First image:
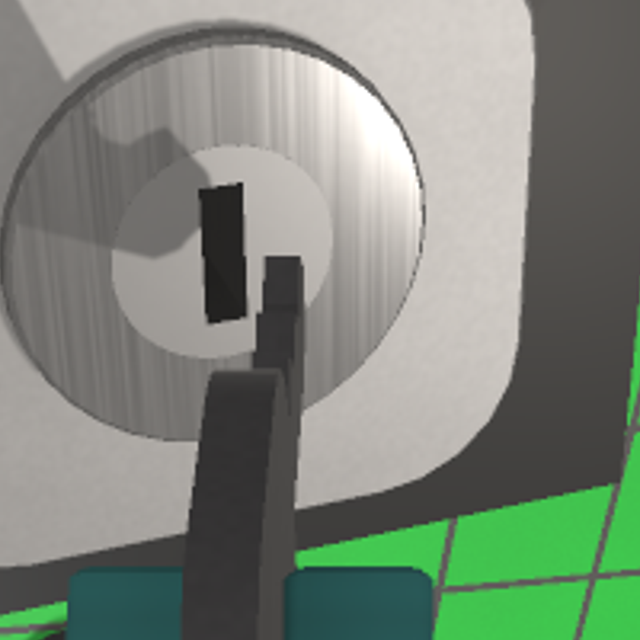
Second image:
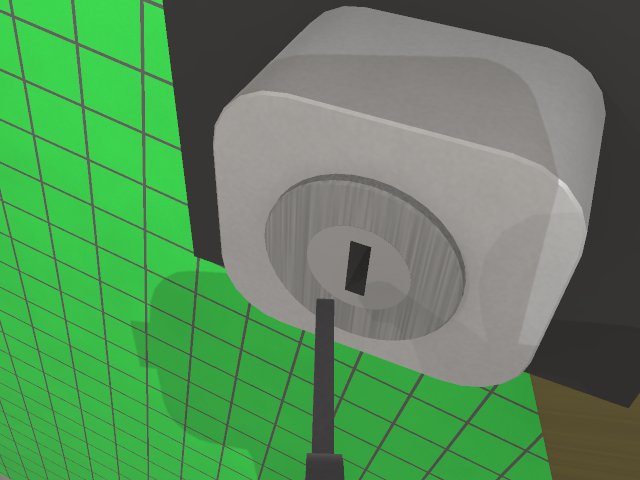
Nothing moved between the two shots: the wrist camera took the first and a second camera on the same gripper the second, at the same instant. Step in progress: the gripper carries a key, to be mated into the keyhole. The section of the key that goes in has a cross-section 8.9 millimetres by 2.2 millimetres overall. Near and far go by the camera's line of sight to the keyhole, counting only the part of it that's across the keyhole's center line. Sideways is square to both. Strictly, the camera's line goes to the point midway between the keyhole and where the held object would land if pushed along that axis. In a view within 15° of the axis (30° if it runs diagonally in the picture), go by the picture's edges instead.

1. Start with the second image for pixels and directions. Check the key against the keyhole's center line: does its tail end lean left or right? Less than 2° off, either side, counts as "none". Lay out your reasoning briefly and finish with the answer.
Tip at (324, 305)
20 mm back along its center line: (321, 446)
If it were straight, that would be at (254, 434)
The difference has a component of 65.6 px right
At about 9.37 px/mm, that's 65.6 / 9.37 = 7.0 mm
Its tail end leans asin(7.0 / 20) = 20° that way, so its tip points left
Final answer: Right
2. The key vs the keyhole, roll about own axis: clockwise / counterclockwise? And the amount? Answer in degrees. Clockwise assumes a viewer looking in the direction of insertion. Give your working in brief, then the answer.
Across its tip, its midline runs from (316, 305) to (332, 305)
Matched to the keyhole, that would run from (316, 305) to (332, 306)
So it's rolled about 1° counterclockwise
Final answer: Counterclockwise, 1°
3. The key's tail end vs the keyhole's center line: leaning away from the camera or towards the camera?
Towards
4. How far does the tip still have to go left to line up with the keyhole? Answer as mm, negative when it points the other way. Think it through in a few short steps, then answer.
Tip at (324, 305), keyhole at (357, 269)
Gap along the axis ≈ 7.0 mm
Pushed straight in, it lands at (343, 270)
Its miss has a component of 11.7 px left
Scale that way ≈ 7.35 px/mm
Offset = 11.7 / 7.35 = 1.6 mm
Final answer: -1.6
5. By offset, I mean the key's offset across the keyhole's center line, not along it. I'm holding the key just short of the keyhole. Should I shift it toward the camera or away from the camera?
I should shift it toward the camera.
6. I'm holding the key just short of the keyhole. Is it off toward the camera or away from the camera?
It's off away from the camera.
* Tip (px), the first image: (286, 284)
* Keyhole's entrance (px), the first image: (223, 254)
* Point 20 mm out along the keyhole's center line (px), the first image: (328, 412)
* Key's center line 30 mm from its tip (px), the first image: (258, 585)
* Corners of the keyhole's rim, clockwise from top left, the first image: (198, 188), (242, 181), (247, 317), (205, 324)
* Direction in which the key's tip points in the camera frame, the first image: [0.00, -0.68, 0.74]
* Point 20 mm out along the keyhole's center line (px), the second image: (297, 384)
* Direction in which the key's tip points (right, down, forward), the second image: [0.02, -0.67, 0.74]
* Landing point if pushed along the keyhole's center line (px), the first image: (251, 234)
